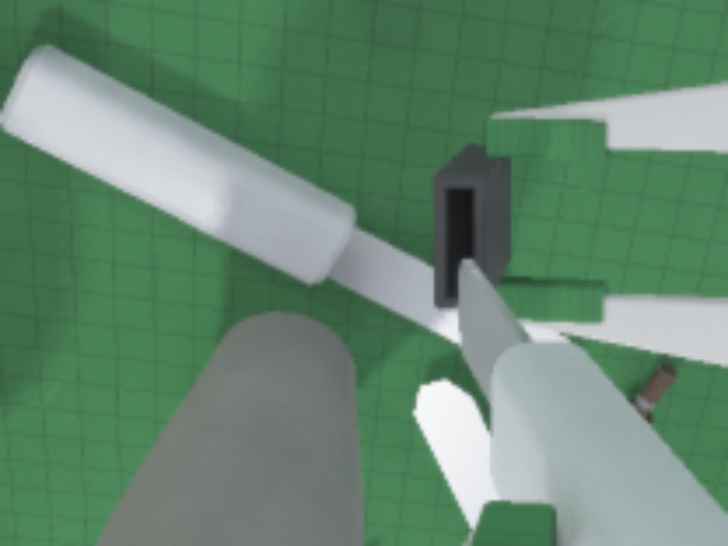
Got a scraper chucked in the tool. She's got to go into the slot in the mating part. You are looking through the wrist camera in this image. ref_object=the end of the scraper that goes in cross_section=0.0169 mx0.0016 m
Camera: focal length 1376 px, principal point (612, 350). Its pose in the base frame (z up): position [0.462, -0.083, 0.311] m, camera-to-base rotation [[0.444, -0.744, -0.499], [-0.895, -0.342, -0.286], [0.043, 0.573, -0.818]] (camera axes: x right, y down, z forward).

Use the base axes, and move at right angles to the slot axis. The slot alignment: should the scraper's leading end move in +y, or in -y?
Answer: +y

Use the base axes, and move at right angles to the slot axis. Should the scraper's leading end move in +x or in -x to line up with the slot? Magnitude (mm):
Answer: 8 mm +x

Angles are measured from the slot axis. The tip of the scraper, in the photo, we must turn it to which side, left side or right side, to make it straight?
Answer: right

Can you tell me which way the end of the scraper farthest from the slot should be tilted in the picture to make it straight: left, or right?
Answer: Left

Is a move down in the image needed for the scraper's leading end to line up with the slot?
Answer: No

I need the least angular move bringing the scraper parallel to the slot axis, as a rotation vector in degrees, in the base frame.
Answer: [-14, -6, 5]

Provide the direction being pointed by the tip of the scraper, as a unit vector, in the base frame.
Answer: [-0.38, 0.05, -0.92]

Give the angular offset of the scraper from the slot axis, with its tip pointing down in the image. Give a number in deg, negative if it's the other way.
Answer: -1

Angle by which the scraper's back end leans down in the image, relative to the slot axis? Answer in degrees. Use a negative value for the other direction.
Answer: 1

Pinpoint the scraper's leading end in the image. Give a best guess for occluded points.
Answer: (459, 295)

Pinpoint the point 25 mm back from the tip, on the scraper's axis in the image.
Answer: (481, 330)

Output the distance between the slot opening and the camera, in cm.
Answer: 25.2 cm

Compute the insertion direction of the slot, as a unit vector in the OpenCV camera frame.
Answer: [0.03, -0.26, 0.97]

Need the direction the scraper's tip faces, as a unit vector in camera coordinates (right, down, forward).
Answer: [-0.25, -0.26, 0.93]

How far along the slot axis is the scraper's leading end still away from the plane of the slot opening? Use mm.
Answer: Can't tell exactly from nearly end-on: probably 0 to 18 mm. A side view would settle it.

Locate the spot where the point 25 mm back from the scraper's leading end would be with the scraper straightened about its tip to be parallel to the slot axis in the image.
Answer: (439, 329)

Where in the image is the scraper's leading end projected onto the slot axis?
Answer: (458, 245)

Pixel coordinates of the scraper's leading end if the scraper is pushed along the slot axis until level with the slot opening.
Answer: (461, 293)
